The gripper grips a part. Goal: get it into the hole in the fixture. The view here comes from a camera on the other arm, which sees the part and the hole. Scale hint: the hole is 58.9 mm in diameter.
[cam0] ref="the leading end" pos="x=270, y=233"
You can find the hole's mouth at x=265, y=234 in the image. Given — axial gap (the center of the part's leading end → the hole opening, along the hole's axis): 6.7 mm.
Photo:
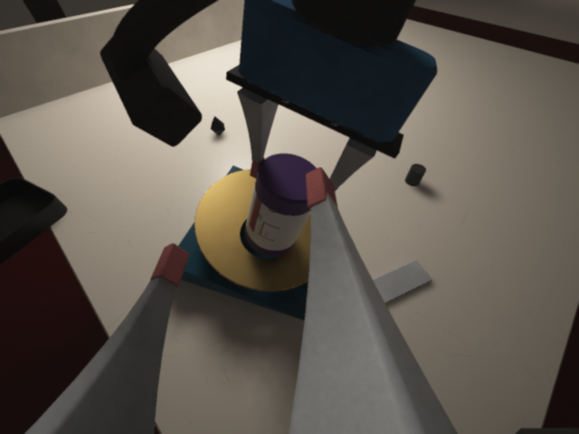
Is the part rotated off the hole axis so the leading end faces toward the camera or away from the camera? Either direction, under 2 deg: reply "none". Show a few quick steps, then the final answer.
Leading end at x=270, y=233
50 mm back along its center line: x=280, y=207
If it were straight, that would be at x=279, y=208
The difference has a component of 1.9 px away from the camera
At about 0.83 px/mm, that's 1.9 / 0.83 = 2.3 mm
Its back end leans asin(2.3 / 50) = 3° that way, so its leading end points toward the camera
So: Toward
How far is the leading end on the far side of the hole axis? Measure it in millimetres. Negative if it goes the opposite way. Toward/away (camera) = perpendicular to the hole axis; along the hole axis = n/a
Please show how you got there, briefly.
Leading end at x=270, y=233, hole at x=265, y=234
Gap along the axis ≈ 6.7 mm
Pushed straight in, it lands at x=269, y=236
Its miss has a component of 0.6 px toward the camera
Scale that way ≈ 0.77 px/mm
Offset = 0.6 / 0.77 = 0.8 mm
So: -0.8
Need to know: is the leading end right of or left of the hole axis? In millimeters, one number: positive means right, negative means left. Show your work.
Leading end at x=270, y=233, hole at x=265, y=234
Gap along the axis ≈ 6.7 mm
Pushed straight in, it lands at x=269, y=236
Its miss has a component of 3.9 px right
Scale that way ≈ 0.88 px/mm
Offset = 3.9 / 0.88 = 4.4 mm
So: +4.4
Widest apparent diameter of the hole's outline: 52 px
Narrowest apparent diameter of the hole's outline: 45 px
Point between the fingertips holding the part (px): x=287, y=189
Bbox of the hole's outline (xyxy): [239, 213, 290, 258]
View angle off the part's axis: 33 deg
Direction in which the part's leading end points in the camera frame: [-0.25, 0.59, 0.77]
